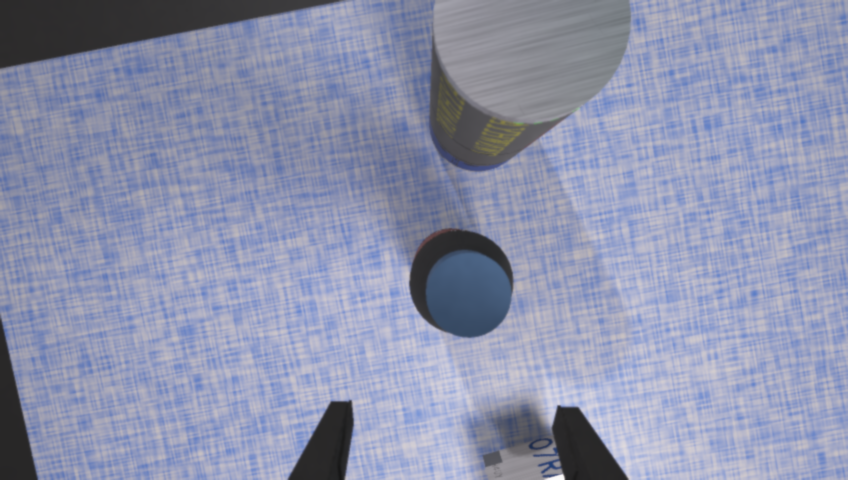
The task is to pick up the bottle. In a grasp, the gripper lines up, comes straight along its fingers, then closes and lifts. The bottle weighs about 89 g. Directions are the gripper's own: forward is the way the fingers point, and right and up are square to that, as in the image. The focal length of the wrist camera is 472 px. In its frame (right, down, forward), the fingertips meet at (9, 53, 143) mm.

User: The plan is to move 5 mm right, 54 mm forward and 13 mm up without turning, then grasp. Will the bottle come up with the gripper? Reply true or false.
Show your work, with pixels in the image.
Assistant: Open fingertips: (384, 273) and (542, 277)
Their height above the table: 81 mm
Way in: clear.
The fingers overlap it by 32 mm from their tips.
Width at the pads: 38 mm
Once gripped, the pads press on it about 25° from head-on.
Weight: about 89 g
Center of mass: (456, 274)
The pads can hold that.
Answer: true
